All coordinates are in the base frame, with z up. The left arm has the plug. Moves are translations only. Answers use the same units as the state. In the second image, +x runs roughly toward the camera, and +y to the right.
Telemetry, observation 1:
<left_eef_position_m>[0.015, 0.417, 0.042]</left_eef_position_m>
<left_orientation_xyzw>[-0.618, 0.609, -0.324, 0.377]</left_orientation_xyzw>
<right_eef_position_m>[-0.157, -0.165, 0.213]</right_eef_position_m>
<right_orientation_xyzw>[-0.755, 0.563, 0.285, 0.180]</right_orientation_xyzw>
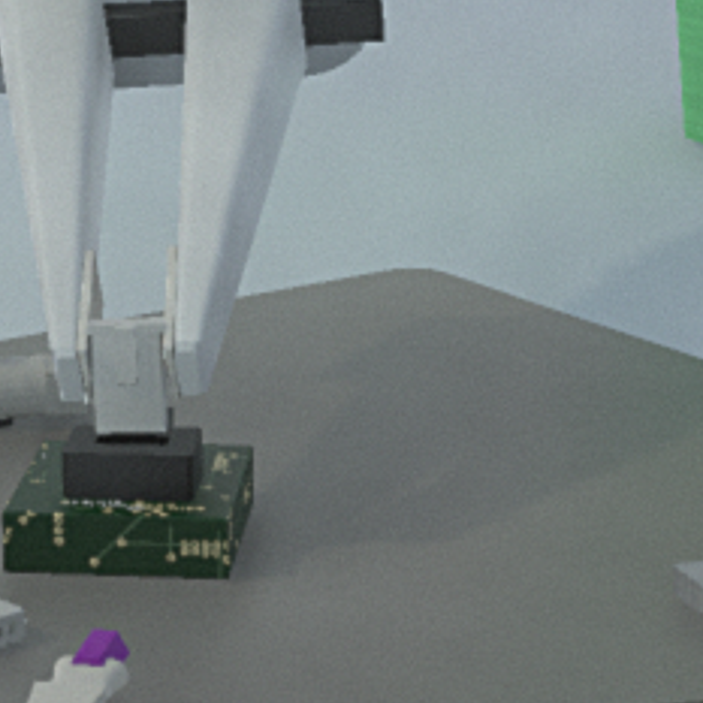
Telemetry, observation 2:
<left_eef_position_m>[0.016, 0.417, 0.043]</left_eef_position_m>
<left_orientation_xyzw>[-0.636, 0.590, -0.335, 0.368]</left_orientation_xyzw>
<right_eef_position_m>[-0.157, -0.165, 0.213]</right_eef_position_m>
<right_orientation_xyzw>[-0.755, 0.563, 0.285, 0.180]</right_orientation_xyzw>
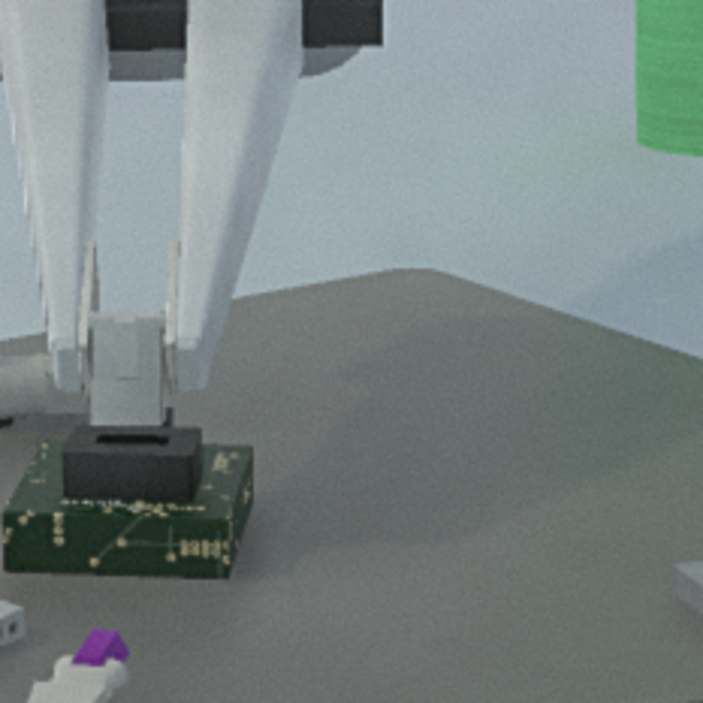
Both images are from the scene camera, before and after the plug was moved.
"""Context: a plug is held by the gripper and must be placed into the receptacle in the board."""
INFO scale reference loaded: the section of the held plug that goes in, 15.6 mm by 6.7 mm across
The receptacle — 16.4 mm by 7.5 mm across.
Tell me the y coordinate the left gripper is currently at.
0.417 m
